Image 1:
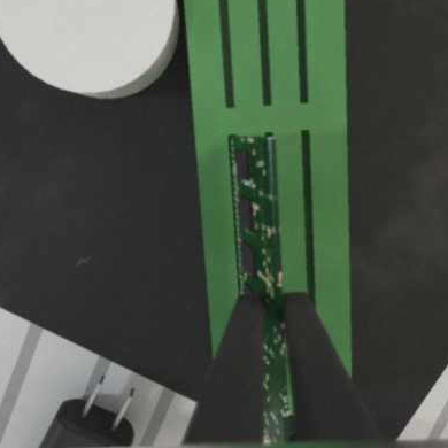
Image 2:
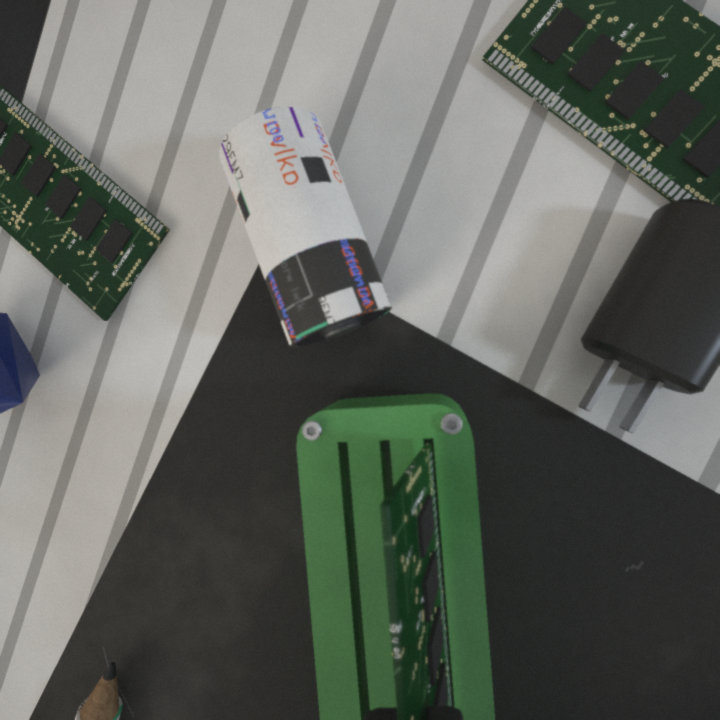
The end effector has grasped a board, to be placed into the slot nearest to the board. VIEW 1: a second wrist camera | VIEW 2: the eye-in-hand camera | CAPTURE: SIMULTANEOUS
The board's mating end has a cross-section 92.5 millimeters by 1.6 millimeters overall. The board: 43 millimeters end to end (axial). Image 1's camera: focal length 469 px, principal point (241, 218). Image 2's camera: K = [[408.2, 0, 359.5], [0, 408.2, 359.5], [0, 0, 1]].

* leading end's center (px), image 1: (241, 273)
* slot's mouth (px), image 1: (241, 272)
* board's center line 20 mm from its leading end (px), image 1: (257, 293)
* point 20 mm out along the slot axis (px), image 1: (246, 292)
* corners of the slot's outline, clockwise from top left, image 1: (227, 138), (236, 137), (253, 392), (245, 393)
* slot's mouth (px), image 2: (441, 606)
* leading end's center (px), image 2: (441, 612)
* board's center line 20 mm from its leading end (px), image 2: (429, 668)
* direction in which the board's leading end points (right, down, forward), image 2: [0.33, -0.05, 0.94]
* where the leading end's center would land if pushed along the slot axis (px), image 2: (441, 607)
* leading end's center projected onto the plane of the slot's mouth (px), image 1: (241, 271)
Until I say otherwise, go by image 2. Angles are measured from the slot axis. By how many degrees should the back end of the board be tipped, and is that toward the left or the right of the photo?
9°, toward the right.
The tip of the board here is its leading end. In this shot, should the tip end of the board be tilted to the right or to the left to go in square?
It should be tilted to the left.
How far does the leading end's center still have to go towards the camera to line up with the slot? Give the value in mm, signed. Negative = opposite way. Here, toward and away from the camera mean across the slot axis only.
0
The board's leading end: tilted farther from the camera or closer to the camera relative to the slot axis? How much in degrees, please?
0°
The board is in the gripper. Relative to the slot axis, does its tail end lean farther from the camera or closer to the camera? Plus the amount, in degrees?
0°
